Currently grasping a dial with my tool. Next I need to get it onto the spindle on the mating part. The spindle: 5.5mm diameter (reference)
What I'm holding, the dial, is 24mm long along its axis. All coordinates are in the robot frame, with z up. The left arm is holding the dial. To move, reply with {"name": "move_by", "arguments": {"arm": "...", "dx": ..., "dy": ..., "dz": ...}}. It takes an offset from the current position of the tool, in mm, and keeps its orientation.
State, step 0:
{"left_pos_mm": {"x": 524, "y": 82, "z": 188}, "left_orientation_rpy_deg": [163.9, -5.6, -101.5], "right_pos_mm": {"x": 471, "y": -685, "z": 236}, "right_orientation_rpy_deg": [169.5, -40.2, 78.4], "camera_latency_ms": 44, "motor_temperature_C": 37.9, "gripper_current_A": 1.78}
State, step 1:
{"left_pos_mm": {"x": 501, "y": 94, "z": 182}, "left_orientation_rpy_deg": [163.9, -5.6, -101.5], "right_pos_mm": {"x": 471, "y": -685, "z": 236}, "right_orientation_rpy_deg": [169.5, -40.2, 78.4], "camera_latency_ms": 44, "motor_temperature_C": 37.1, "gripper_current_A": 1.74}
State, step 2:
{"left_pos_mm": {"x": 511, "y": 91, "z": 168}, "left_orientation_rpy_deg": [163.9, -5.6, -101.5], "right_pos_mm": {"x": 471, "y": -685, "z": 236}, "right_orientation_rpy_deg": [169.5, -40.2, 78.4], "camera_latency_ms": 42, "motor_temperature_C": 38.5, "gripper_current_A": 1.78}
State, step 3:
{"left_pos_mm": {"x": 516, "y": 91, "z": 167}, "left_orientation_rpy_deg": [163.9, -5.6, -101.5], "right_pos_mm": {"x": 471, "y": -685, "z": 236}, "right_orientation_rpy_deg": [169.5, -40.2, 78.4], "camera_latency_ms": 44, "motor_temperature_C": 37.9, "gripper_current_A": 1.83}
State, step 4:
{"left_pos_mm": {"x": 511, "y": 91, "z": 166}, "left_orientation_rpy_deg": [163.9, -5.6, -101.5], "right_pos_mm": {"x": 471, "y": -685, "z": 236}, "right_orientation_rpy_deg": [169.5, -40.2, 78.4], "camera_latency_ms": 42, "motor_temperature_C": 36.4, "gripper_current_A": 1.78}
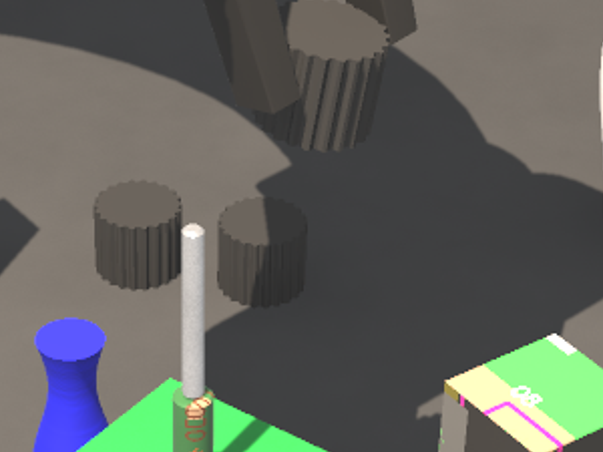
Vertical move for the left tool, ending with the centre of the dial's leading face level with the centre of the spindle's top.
{"name": "move_by", "arguments": {"arm": "left", "dx": 0, "dy": 0, "dz": -24}}
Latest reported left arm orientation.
[163.9, -5.6, -101.5]
